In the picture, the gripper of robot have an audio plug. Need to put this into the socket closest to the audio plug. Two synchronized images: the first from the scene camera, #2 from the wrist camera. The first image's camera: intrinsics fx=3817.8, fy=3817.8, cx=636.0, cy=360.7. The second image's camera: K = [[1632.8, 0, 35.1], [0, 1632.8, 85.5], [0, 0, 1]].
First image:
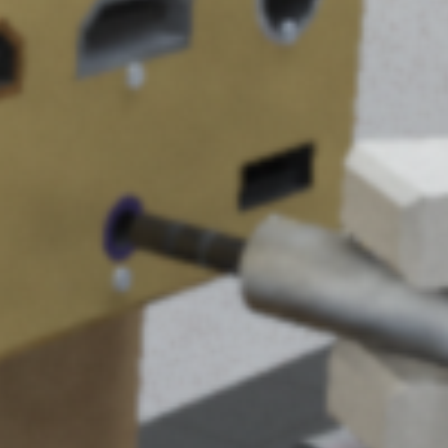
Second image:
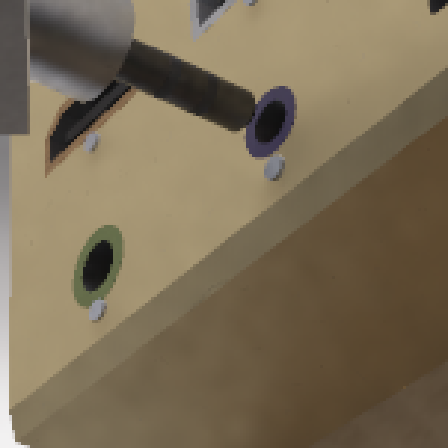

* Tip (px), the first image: (137, 229)
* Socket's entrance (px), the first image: (123, 228)
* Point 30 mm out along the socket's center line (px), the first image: (409, 308)
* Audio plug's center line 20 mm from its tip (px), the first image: (326, 281)
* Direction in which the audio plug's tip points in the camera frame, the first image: [-0.87, -0.24, 0.44]
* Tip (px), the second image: (246, 113)
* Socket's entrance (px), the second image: (270, 122)
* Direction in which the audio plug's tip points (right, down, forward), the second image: [0.84, 0.36, 0.41]
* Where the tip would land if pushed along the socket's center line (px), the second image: (264, 121)
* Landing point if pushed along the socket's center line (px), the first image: (119, 224)
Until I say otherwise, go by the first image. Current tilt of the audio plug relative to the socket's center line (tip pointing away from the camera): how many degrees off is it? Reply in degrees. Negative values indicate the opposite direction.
0
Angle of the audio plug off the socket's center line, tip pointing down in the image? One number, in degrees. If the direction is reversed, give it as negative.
0
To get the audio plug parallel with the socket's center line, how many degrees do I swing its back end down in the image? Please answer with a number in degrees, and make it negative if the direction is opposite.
0
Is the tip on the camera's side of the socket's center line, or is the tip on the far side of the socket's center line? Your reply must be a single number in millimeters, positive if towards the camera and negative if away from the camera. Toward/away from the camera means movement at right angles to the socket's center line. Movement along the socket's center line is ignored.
0.7
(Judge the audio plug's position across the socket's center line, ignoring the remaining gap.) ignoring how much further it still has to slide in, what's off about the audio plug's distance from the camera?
it's too close
